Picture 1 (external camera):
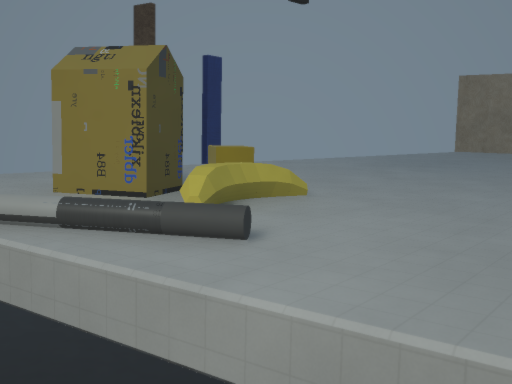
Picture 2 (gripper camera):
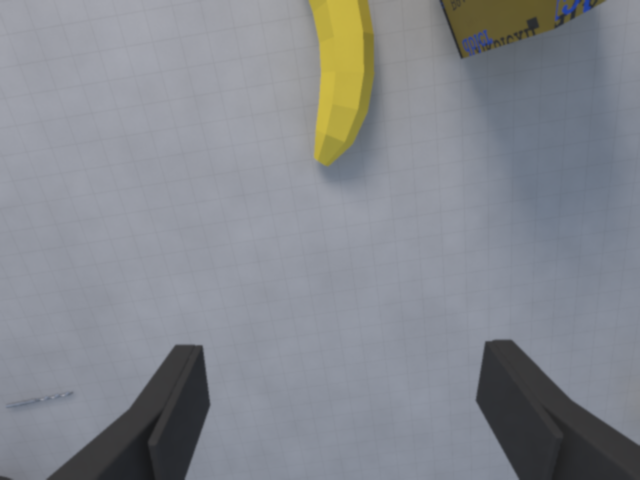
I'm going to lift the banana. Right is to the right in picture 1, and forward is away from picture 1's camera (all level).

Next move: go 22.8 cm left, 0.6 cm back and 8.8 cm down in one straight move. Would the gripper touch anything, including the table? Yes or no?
Yes
